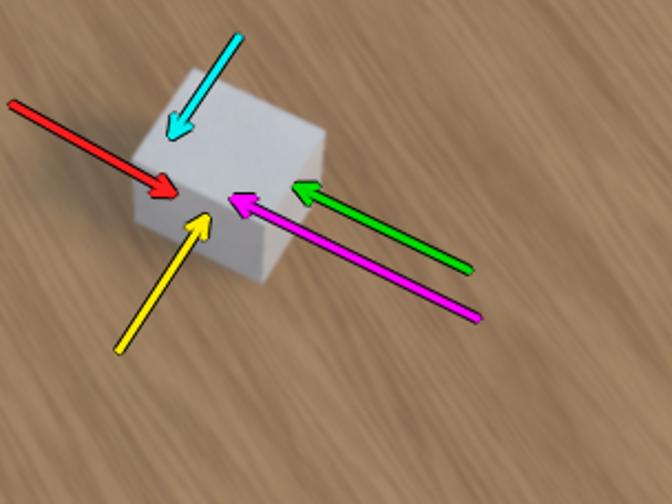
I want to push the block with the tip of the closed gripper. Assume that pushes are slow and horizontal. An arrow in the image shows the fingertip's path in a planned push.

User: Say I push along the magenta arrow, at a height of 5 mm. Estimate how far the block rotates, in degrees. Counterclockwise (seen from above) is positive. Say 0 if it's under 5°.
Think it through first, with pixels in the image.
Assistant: The push goes from (477, 318) to (234, 198).
In the image, it goes mostly left.
The center of mass is at (228, 177). Projected to the push's height, it's at (227, 196).
The push's line passes through the center of mass.
Pushing left, through the center of mass, slides it with almost no turn.
Answer: 0
